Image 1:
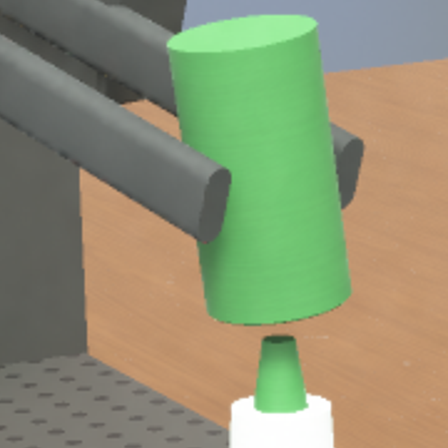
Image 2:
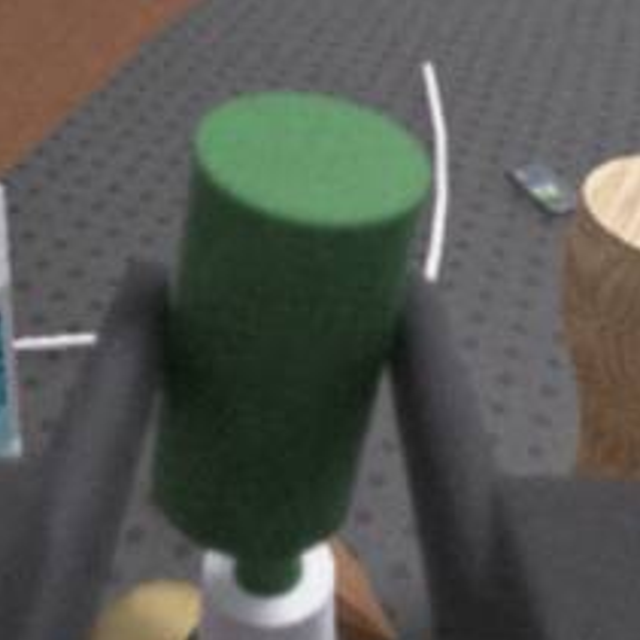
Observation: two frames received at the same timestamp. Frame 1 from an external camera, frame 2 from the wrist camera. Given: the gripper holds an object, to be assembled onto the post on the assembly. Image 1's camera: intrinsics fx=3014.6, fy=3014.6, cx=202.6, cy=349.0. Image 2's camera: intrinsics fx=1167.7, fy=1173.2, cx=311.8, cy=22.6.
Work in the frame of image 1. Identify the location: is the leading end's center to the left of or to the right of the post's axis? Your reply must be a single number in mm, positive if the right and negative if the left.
+0.2
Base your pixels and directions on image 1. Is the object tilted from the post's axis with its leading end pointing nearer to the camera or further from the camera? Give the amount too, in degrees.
3° further
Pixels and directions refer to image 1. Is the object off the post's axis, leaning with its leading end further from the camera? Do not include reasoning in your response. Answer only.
Yes
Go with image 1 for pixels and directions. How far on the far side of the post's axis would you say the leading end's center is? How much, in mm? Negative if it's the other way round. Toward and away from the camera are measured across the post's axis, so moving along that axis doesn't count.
+2.4
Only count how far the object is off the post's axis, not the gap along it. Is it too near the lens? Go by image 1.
No
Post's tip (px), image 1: (278, 338)
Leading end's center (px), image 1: (279, 302)
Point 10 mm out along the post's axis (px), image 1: (276, 258)
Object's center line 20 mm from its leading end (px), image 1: (257, 143)
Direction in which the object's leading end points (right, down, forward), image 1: [0.14, 0.94, 0.31]
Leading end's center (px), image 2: (251, 477)
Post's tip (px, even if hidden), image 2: (271, 499)
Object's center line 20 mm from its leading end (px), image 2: (286, 295)
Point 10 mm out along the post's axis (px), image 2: (275, 411)
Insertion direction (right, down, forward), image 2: [-0.05, 0.91, 0.40]
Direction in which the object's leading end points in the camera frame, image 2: [-0.16, 0.89, 0.43]
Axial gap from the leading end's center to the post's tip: 4.0 mm
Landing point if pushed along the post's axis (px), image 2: (250, 511)
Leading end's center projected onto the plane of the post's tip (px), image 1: (280, 333)
